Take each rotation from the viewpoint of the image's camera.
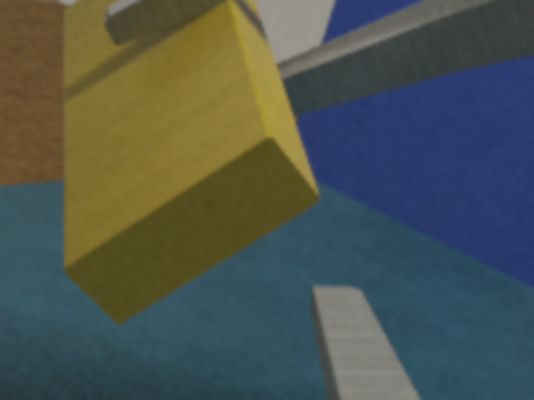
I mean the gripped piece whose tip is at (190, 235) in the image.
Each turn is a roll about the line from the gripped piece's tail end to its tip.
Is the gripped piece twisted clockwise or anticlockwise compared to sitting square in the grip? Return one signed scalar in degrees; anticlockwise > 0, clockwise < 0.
12
